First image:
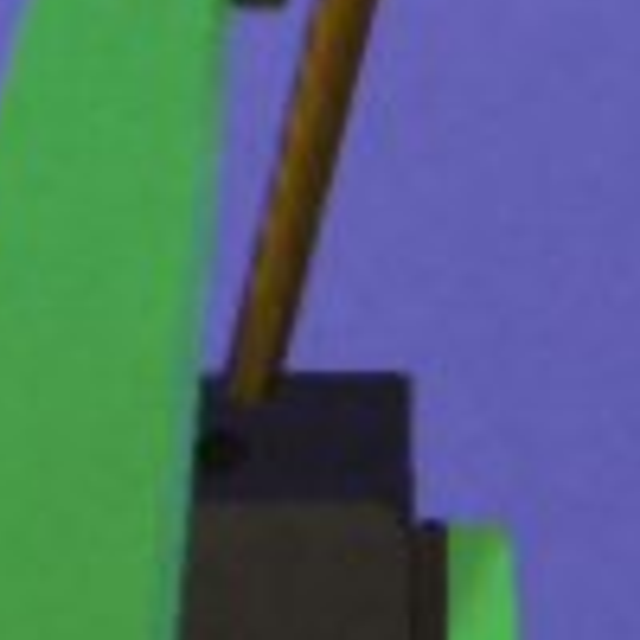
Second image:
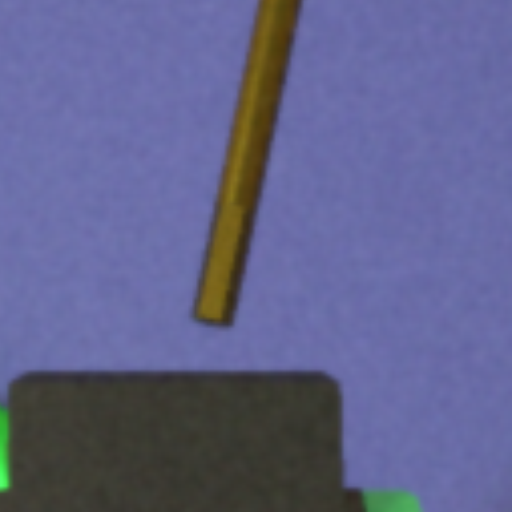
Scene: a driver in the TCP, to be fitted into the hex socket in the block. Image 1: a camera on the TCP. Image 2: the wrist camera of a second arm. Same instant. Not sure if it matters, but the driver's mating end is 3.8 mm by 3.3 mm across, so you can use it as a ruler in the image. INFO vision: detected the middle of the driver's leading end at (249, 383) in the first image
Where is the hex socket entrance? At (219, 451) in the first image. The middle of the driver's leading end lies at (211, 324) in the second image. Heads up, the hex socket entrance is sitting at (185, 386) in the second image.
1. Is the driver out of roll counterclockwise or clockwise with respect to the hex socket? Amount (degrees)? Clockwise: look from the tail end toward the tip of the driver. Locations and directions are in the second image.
Hard to tell from this view: probably between 2° clockwise and 33° counterclockwise. I'd look again from closer, or from another side.
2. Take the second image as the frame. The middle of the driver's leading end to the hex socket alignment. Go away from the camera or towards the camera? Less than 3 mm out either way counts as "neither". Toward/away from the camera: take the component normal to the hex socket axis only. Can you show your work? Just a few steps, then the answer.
The second image: tip at (211, 324), hex socket at (185, 386)
The first image: tip at (249, 383), hex socket at (219, 451)
Let g be the gap along the axis, d the offset away from the second image's camera, and s the offset to the right in the second image
s ≈ 2.2 mm
In the second image it looks 5.2 mm out along the axis: 0.96 g - 0.29 d = 5.2
In the first image it looks 3.8 mm out along the axis: 0.74 g + 0.66 d - 0.09 s = 3.8
Solving: g = 5.4 mm, d = 0.0 mm
Final answer: neither
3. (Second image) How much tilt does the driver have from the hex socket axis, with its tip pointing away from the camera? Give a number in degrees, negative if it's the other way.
11
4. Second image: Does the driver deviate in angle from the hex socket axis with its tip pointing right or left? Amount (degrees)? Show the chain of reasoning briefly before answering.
Tip at (211, 324)
20 mm back along its center line: (259, 97)
If it were straight, that would be at (209, 108)
The difference has a component of 49.0 px right
At about 11.55 px/mm, that's 49.0 / 11.55 = 4.2 mm
Its tail end leans asin(4.2 / 20) = 12° that way, so its tip points left
Final answer: 12° left
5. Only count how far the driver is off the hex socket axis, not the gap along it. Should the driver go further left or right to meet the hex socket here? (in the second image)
left
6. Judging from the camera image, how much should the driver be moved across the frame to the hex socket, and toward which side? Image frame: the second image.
2.2 mm toward the left
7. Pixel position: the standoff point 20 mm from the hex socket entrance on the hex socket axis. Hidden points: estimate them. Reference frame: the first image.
(207, 191)
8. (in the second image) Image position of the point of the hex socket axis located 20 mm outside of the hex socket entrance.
(185, 166)
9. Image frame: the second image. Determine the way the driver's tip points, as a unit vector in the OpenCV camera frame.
[-0.21, 0.97, -0.10]
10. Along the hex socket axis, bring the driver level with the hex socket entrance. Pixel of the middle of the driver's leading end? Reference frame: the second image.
(211, 386)
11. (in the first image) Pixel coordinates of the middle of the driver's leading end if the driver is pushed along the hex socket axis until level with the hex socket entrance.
(252, 452)
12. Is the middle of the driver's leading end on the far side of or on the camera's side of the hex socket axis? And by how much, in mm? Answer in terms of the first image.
0.3 mm to the camera's side
